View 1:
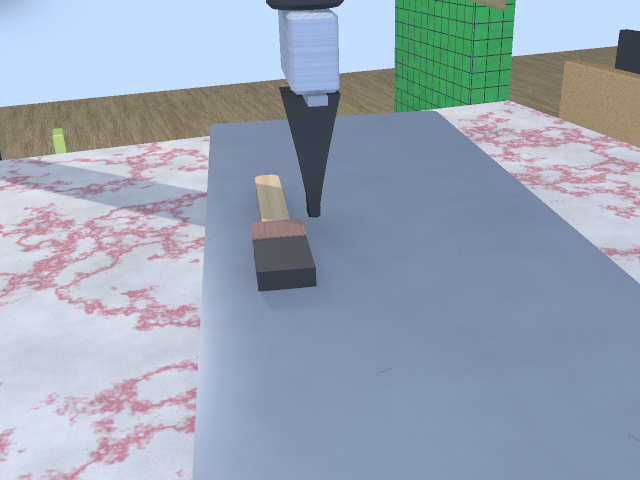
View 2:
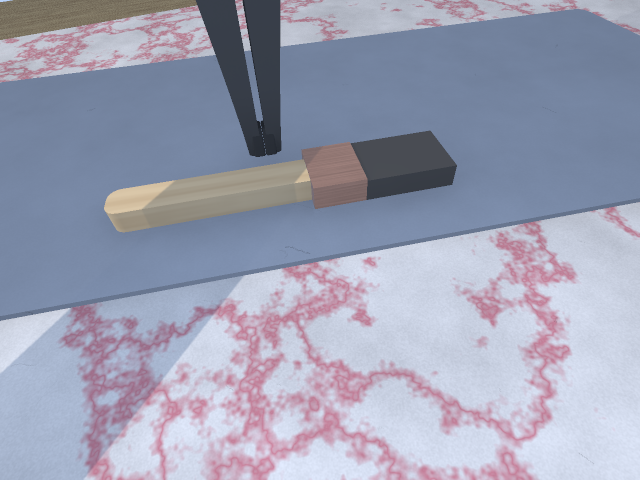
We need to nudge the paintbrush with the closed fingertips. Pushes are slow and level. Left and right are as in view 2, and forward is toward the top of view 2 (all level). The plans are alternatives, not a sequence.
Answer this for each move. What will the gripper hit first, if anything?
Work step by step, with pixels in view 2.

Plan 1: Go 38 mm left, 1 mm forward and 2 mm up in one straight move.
Path of the gripper's tip: [265, 151] to [195, 151]
Height above the table: 8 mm to 10 mm
Nothing is in the way.
Answer: Nothing

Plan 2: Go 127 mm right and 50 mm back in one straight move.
Path of the gripper's tip: [265, 151] to [540, 205]
Height above the table: 8 mm to 8 mm
After 13 mm, a finger hits the paintbrush at [301, 150].
Answer: The paintbrush

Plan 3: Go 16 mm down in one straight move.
Path of the gripper's tip: [265, 151] to [269, 175]
Height above the table: 8 mm to -7 mm
After 9 mm, a finger hits the table at [268, 161].
Answer: The table

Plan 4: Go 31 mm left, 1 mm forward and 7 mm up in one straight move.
Path of the gripper's tip: [265, 151] to [205, 142]
Height above the table: 8 mm to 15 mm
Nothing is in the way.
Answer: Nothing

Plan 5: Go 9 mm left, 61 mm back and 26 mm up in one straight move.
Path of the gripper's tip: [265, 151] to [216, 186]
Height above the table: 8 mm to 35 mm
Nothing is in the way.
Answer: Nothing
